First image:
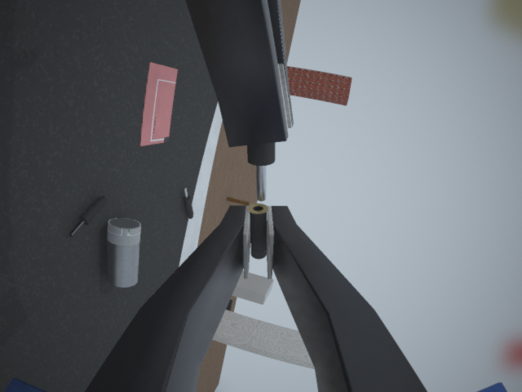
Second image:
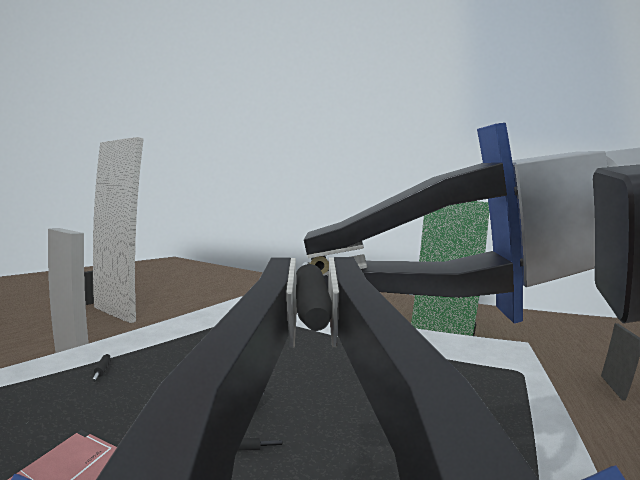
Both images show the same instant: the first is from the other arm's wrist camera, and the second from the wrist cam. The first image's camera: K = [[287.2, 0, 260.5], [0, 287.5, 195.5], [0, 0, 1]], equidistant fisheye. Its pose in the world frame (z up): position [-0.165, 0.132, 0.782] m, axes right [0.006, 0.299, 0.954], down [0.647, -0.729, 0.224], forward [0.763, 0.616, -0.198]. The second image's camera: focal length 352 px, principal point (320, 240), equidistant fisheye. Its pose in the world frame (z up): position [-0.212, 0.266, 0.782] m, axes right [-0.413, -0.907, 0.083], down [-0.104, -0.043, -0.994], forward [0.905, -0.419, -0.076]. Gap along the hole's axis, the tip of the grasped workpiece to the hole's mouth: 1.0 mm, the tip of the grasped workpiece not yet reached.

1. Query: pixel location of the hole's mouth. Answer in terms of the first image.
(258, 208)
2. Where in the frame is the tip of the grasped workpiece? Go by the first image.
(261, 199)
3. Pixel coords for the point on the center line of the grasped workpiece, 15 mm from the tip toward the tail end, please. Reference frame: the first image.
(261, 167)
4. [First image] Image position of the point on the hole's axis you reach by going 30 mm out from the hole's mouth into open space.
(257, 136)
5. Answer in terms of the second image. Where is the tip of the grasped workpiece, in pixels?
(306, 265)
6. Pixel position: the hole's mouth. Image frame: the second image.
(319, 265)
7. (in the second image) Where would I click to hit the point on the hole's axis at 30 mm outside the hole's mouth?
(323, 287)
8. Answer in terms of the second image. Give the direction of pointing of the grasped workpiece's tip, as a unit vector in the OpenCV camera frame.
[-0.08, -0.18, 0.98]
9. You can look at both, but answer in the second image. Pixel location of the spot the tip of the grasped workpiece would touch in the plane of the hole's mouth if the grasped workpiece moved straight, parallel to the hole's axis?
(306, 265)
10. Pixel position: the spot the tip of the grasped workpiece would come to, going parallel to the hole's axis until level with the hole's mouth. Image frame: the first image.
(261, 202)
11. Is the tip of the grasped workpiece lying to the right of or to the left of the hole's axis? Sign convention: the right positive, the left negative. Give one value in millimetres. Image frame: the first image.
1.4
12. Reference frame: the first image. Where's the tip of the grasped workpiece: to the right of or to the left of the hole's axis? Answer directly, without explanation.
Right
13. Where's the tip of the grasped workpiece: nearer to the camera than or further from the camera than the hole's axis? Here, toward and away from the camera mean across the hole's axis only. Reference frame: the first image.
Further
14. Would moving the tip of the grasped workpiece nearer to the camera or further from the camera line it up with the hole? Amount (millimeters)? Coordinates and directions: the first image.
5.5 mm nearer
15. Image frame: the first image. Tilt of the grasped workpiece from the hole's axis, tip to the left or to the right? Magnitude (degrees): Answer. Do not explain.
0 degrees
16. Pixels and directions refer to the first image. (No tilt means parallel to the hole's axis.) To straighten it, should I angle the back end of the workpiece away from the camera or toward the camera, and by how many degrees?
Away from the camera, 3 degrees
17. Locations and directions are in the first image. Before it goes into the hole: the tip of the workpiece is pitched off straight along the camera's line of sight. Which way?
Away from the lens
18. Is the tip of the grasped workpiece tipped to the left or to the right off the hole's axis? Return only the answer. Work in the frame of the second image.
Left
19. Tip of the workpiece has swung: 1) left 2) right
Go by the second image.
1
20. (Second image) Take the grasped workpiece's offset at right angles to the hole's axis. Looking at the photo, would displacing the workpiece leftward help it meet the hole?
No
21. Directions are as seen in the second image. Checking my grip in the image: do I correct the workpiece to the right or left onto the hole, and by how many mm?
Right, 5.7 mm
